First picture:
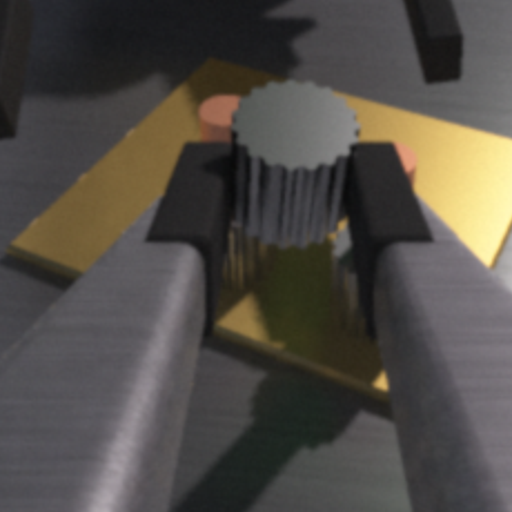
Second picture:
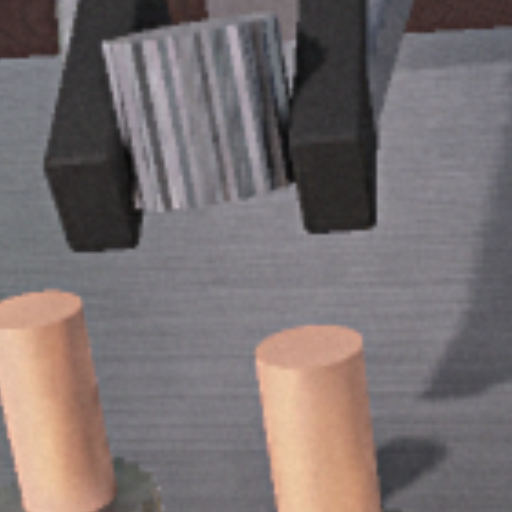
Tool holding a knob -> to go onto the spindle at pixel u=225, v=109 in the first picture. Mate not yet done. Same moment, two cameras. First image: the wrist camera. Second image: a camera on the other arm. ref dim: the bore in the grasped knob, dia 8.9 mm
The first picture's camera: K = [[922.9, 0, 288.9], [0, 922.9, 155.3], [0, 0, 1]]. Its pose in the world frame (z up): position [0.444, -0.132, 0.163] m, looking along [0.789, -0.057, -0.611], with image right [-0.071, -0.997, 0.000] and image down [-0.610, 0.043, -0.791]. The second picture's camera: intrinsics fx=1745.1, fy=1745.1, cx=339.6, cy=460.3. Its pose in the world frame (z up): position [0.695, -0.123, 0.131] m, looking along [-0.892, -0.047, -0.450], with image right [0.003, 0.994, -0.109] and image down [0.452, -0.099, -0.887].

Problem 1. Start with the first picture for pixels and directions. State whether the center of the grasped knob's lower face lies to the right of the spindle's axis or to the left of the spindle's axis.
right
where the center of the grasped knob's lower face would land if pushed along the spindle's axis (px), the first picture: (288, 226)
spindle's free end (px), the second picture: (308, 346)
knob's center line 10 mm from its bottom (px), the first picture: (293, 150)
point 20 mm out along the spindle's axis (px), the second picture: (277, 99)

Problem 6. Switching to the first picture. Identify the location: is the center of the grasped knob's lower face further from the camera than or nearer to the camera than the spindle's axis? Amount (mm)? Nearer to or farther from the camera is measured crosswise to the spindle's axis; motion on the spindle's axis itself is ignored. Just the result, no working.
nearer, 29 mm

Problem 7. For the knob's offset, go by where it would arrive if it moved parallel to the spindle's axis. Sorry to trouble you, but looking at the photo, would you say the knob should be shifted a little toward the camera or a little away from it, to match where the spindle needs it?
away
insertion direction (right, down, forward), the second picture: [0.11, 0.89, 0.45]
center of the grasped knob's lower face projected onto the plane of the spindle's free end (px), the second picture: (226, 235)

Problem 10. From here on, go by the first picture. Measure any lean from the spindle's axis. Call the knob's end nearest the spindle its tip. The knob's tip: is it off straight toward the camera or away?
Away, by 8°.
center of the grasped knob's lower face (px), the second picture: (219, 190)
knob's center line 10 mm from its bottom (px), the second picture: (199, 82)
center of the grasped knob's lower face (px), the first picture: (288, 202)
